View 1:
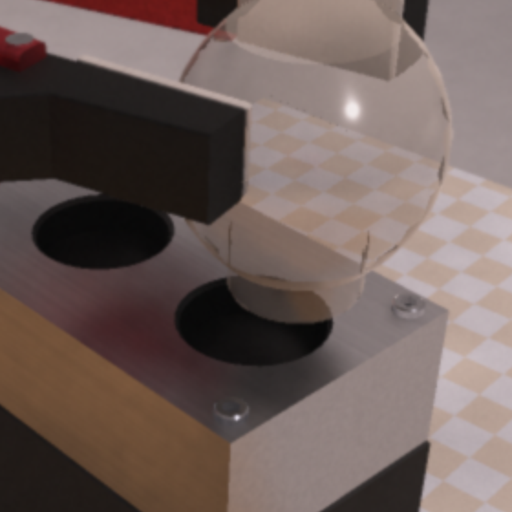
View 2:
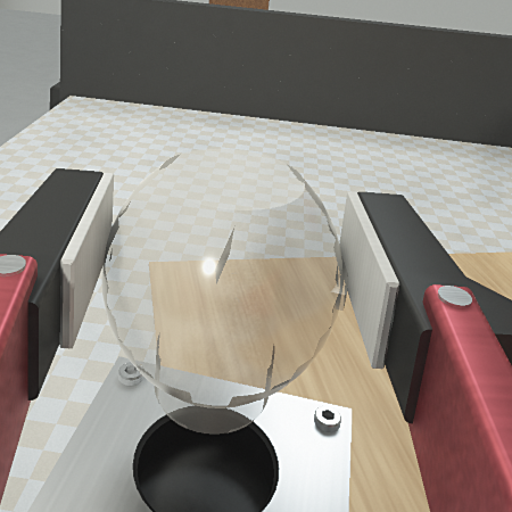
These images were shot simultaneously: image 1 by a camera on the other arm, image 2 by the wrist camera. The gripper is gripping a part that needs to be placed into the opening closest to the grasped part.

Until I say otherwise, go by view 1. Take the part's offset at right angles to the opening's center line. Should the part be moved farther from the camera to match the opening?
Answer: Yes
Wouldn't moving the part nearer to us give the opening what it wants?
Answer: No
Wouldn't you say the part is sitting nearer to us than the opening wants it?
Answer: Yes
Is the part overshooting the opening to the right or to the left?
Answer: right
